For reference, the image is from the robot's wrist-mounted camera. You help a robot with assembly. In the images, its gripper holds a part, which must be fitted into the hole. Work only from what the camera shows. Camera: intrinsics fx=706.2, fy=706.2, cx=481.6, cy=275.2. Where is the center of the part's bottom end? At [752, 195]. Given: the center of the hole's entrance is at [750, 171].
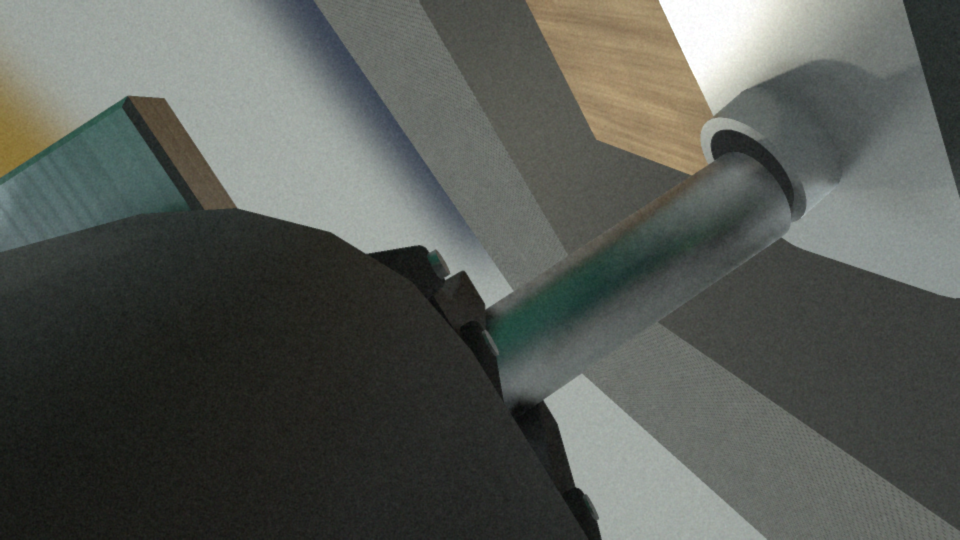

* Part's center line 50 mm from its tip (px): [579, 310]
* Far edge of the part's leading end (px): [733, 210]
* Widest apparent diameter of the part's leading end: 100 px
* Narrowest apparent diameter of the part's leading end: 52 px
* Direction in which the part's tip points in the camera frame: [0.83, -0.53, 0.15]
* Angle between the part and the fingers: 75.0 deg
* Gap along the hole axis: 1.8 mm
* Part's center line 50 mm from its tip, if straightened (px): [594, 334]
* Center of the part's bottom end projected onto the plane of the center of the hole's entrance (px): [757, 190]
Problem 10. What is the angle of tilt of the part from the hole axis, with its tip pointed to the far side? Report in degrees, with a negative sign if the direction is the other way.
3.4
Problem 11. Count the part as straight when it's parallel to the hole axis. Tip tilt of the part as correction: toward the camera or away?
As correction, the tip should be tilted 3.4° toward the camera.
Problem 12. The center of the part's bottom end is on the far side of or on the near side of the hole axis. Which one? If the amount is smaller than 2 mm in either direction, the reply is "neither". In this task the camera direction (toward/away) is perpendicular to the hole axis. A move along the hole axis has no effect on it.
Far side
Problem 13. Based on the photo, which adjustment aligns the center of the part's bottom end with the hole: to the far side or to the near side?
Near side
